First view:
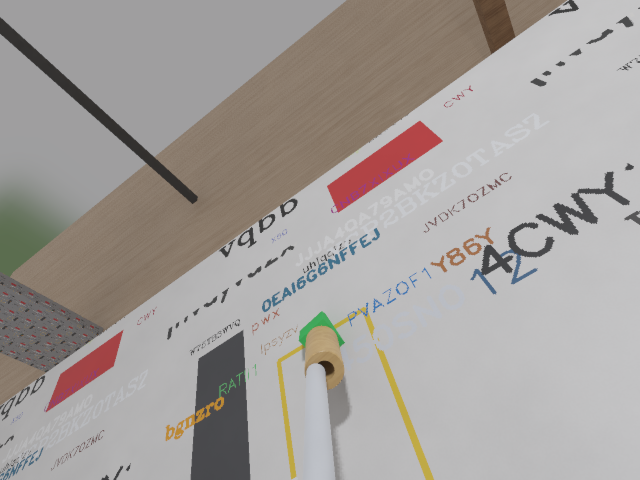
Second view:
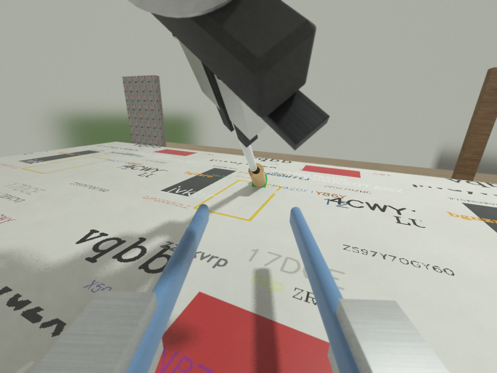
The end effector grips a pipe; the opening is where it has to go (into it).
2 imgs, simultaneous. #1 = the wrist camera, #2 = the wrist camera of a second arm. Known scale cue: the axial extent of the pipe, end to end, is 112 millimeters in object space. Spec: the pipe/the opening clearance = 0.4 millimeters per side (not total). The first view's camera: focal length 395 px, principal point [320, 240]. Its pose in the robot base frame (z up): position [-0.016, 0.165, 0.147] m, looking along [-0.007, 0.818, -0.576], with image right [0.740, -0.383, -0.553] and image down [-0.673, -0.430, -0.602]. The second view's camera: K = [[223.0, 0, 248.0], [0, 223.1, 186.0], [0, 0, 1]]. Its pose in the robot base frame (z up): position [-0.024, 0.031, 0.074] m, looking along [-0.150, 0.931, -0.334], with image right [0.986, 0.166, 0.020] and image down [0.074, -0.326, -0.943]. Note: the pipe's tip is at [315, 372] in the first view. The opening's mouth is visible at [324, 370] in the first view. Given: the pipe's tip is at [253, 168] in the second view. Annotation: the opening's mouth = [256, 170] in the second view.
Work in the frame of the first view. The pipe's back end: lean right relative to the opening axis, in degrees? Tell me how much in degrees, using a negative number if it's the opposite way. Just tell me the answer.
0
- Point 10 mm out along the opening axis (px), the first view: [325, 378]
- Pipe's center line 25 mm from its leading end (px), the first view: [316, 396]
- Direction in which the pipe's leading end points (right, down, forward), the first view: [-0.02, -0.03, 1.00]
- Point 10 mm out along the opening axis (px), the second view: [255, 167]
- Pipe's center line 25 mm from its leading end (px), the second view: [250, 160]
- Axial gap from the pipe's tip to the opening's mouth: 1.2 mm
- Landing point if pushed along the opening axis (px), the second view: [253, 168]
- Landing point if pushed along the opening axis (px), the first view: [315, 371]
